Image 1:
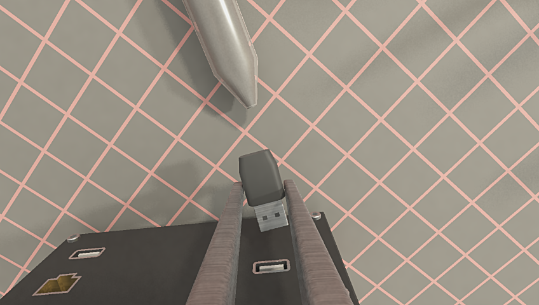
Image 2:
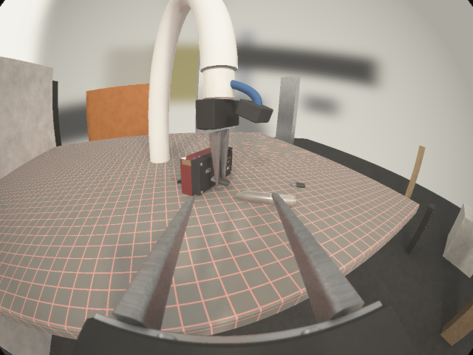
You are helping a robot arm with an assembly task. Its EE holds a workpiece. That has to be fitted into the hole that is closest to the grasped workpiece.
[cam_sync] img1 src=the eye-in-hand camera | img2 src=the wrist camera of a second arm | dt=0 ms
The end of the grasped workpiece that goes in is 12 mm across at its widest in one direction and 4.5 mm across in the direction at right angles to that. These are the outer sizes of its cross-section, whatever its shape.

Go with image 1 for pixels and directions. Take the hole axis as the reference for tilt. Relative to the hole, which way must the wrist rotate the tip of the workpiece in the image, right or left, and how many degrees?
Left, 9 degrees
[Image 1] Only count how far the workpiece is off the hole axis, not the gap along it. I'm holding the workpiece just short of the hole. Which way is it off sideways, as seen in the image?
Right.
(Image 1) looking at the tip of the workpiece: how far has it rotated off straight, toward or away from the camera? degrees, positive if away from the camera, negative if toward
-9°
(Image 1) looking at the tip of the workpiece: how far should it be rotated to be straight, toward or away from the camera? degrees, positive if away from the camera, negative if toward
+9°
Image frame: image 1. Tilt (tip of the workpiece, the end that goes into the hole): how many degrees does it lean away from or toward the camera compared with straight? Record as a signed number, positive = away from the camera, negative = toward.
-9°
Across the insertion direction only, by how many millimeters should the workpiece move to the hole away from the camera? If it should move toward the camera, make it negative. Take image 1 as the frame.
-12 mm
